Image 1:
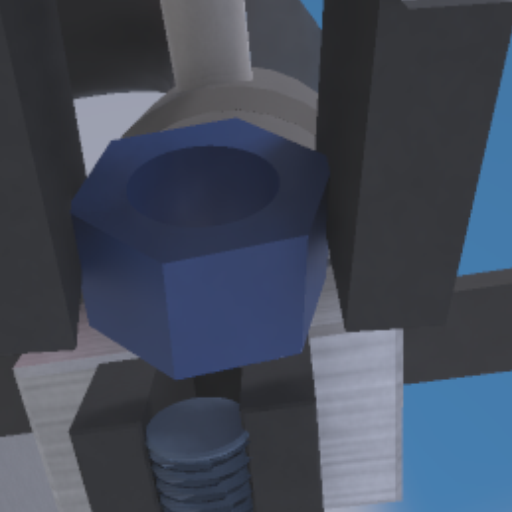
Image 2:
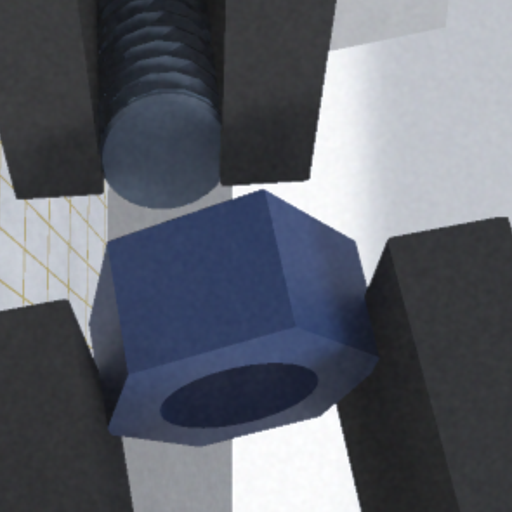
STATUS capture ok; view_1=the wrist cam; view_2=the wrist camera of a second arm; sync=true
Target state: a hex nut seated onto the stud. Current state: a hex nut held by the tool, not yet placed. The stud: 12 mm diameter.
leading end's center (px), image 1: (209, 303)
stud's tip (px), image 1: (197, 424)
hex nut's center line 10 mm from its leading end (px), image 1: (202, 187)
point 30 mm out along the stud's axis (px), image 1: (140, 65)
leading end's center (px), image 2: (214, 280)
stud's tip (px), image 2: (165, 159)
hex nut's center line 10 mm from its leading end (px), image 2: (238, 396)
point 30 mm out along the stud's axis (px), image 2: (198, 475)
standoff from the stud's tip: 12.5 mm
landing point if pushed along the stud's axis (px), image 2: (200, 167)
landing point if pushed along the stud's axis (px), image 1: (225, 427)
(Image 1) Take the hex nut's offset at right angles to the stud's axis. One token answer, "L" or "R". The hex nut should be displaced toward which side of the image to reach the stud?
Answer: L
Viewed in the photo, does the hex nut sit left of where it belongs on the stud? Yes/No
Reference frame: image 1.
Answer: No
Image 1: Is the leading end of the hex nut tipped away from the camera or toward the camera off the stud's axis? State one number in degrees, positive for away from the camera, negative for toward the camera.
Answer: +10
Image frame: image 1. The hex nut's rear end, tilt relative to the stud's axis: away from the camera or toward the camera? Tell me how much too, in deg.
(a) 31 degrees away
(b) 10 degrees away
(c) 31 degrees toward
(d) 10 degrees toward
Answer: d
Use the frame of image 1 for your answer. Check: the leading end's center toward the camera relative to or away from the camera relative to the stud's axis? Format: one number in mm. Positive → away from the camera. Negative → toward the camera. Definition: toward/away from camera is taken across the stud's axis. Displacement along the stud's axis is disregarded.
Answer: -1.5
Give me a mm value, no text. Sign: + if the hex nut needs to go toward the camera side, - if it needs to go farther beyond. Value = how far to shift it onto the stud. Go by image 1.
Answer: -1.5
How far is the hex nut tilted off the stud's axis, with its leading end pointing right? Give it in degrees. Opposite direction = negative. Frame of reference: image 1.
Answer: -4
